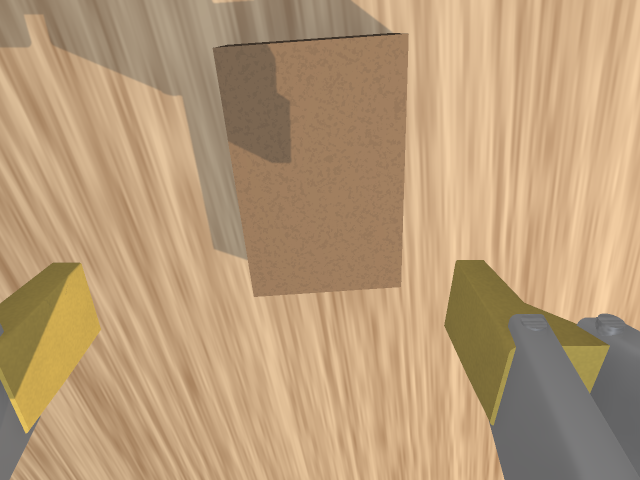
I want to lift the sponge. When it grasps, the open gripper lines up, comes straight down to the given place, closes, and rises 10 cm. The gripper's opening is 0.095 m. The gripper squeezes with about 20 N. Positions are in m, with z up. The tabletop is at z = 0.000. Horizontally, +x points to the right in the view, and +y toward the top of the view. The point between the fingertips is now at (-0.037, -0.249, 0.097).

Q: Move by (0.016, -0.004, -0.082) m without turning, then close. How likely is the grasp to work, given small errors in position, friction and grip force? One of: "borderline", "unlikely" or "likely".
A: likely
